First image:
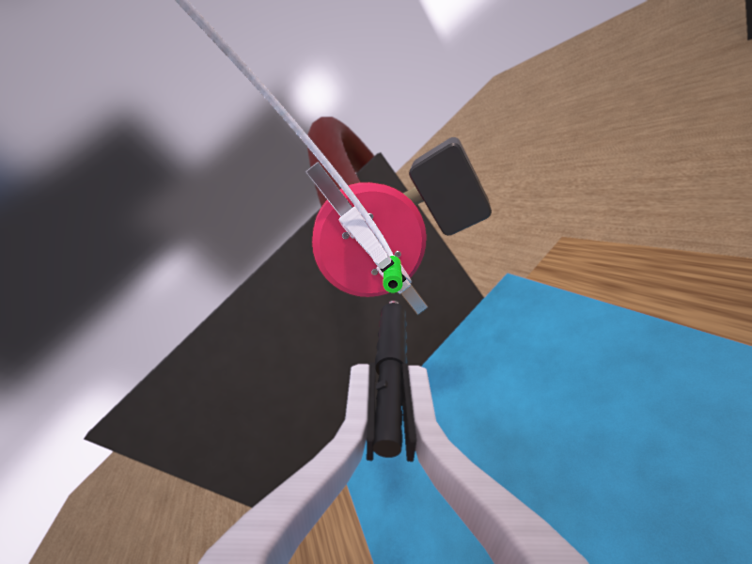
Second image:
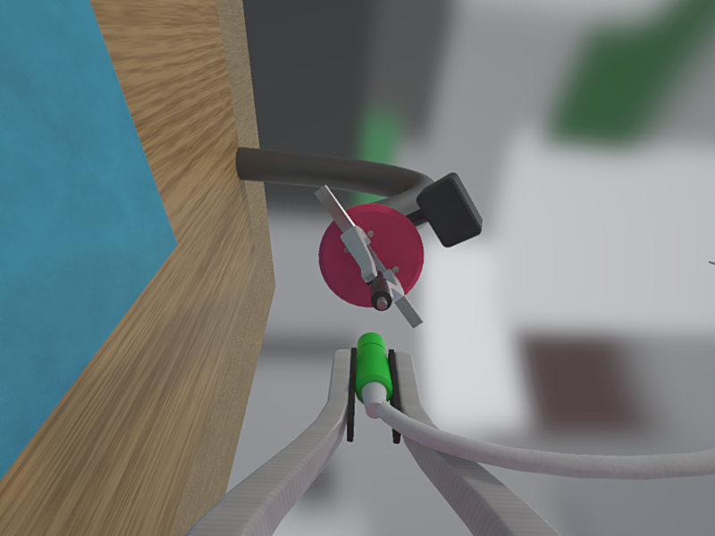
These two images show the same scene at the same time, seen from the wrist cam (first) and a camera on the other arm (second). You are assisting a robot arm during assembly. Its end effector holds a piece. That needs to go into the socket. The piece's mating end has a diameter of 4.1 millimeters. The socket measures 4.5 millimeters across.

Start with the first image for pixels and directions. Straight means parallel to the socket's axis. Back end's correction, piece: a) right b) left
a

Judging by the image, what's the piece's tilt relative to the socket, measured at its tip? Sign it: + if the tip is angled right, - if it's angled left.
2°

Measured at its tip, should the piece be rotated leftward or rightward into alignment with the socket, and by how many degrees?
Leftward, 2°

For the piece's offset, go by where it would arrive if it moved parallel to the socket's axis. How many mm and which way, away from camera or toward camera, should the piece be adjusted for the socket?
6.4 mm away from the camera.

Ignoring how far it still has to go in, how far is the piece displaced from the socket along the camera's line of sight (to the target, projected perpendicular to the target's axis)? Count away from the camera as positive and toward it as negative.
-6.4 mm

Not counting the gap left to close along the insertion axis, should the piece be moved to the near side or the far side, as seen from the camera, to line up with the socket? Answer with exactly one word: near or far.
far
